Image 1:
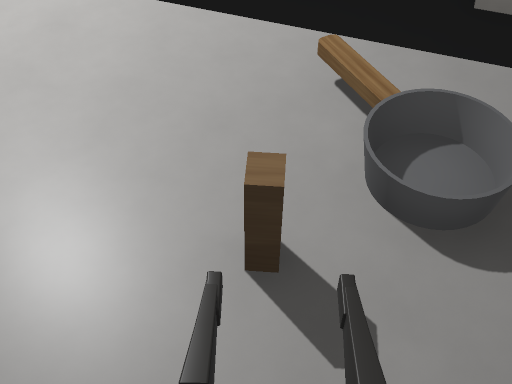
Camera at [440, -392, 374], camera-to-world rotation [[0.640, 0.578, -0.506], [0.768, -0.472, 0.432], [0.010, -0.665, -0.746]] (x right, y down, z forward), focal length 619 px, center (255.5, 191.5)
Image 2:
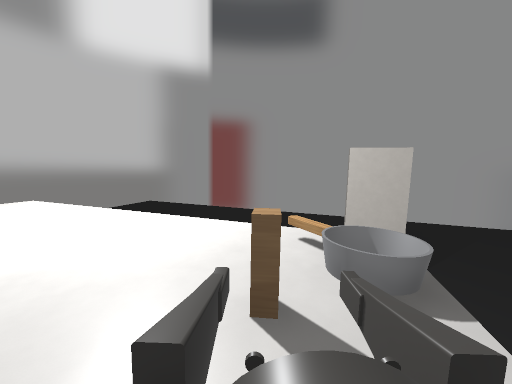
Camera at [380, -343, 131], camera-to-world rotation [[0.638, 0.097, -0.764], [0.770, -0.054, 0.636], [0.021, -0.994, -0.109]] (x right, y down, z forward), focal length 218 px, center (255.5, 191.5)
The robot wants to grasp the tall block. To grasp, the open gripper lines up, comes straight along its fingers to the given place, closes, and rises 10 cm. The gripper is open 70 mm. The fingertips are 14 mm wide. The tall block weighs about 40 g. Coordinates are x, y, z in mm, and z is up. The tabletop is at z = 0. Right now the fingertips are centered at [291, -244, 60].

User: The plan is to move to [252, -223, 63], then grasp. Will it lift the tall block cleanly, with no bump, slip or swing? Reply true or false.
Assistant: false

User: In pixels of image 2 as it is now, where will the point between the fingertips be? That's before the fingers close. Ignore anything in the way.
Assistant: [268, 251]

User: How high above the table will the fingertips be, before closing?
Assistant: 63 mm

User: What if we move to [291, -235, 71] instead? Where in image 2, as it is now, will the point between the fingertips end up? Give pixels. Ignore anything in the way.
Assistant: [294, 261]

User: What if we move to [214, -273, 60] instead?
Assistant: [190, 254]

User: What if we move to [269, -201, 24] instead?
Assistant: [298, 294]

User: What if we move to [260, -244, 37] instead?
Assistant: [252, 292]

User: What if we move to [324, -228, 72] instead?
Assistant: [347, 276]

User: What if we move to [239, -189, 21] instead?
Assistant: [282, 280]

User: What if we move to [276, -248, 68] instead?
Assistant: [265, 263]
